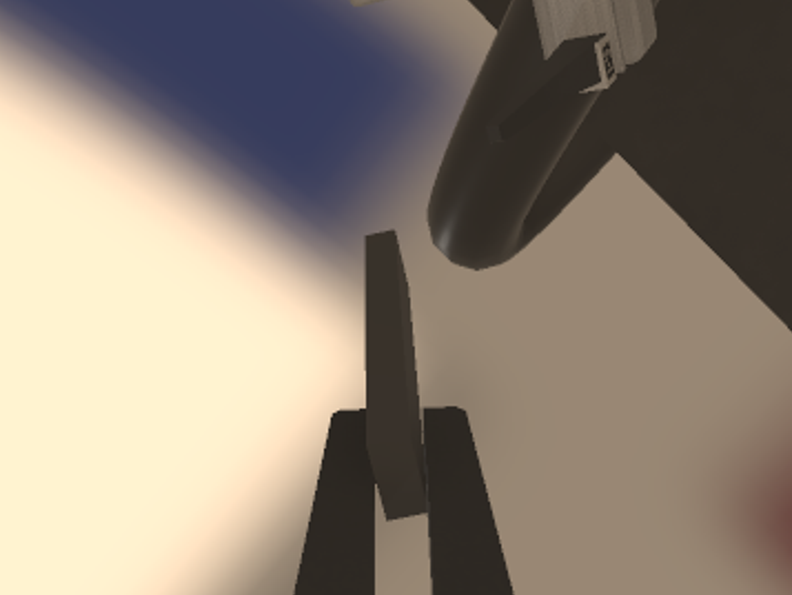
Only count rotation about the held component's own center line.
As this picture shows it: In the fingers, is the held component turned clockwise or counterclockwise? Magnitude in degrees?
counterclockwise, 11°

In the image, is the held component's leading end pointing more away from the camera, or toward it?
away
